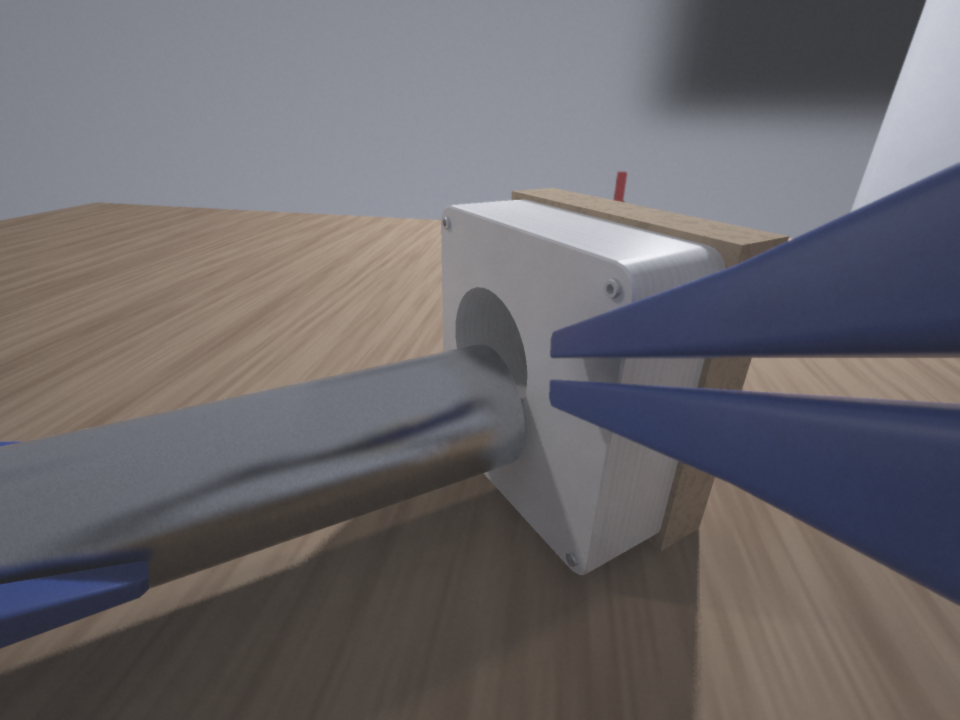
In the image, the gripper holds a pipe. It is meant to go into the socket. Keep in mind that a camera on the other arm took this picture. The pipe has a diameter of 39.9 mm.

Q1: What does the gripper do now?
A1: Swing the pipe's back end 2.5° toward the viewer, pivoting on its tip. Shift the pipe 15.8 mm toward the top of the picture and 4.7 mm toward the viewer. Then push it straight in.
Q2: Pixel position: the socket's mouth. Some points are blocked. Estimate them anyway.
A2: (487, 354)
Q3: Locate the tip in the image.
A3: (491, 404)
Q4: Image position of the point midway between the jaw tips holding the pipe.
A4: (145, 506)
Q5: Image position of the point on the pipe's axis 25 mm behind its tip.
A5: (419, 424)
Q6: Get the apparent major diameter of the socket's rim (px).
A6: 135
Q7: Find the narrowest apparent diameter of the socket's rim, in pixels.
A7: 65
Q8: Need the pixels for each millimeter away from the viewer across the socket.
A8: 1.5
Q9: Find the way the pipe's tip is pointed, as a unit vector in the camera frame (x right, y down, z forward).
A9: [0.88, -0.20, 0.43]
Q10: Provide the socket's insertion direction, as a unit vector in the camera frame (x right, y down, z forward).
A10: [0.86, -0.22, 0.47]
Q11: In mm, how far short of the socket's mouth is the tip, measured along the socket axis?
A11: 1.2 mm
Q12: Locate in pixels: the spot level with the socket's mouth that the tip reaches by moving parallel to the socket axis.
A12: (494, 403)
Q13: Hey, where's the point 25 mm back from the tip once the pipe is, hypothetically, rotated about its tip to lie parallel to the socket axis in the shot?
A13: (420, 426)
